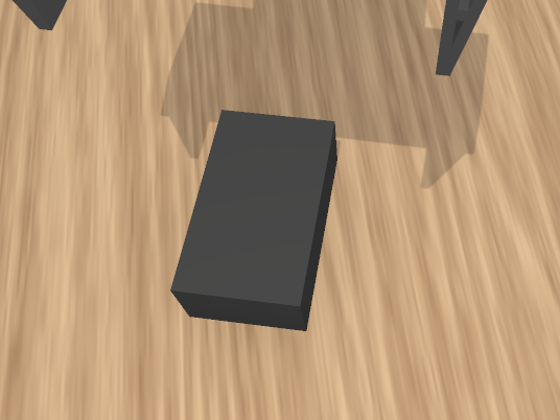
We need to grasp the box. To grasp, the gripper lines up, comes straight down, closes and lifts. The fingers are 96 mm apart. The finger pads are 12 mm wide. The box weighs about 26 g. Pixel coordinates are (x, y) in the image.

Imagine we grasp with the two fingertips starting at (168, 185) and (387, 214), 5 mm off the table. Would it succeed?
Yes
